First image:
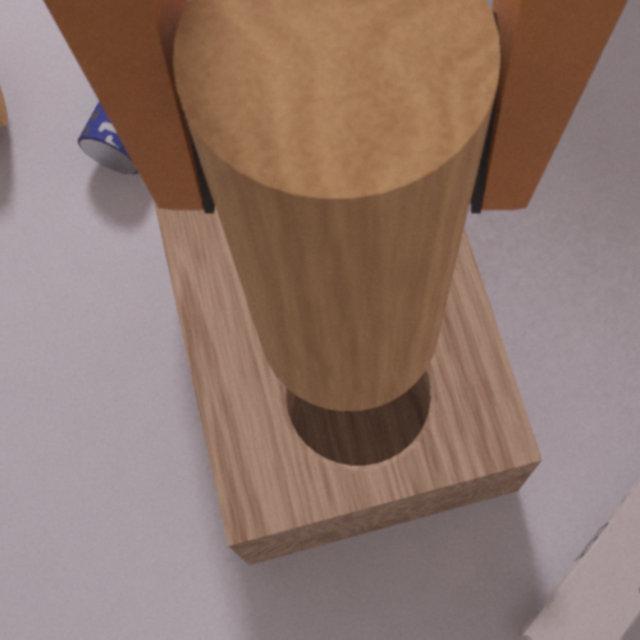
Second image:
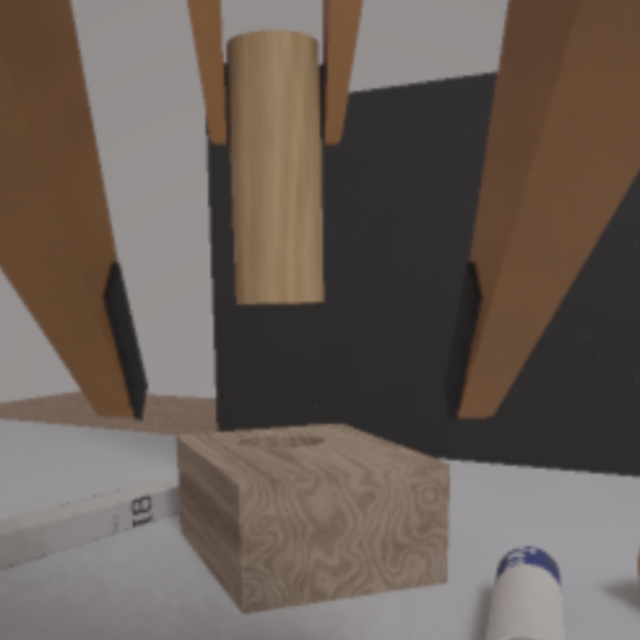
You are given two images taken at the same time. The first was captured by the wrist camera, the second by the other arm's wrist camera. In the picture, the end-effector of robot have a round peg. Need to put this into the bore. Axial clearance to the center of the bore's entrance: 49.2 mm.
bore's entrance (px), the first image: (358, 391)
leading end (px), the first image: (349, 322)
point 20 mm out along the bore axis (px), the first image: (356, 365)
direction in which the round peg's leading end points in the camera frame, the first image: [0.00, 0.35, 0.94]
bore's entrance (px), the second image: (280, 439)
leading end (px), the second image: (280, 303)
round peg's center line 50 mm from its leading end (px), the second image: (275, 154)
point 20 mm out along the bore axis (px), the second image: (279, 385)
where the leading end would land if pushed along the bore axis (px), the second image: (282, 438)
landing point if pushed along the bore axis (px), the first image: (354, 395)
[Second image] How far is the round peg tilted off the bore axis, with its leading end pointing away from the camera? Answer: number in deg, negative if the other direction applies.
-1
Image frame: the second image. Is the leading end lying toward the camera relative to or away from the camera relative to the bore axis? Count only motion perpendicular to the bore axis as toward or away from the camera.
away
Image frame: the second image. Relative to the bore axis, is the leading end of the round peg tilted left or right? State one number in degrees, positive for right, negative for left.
1
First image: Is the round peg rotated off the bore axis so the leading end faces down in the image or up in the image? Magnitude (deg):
up, 1°
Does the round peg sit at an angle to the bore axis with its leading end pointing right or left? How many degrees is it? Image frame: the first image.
left, 1°
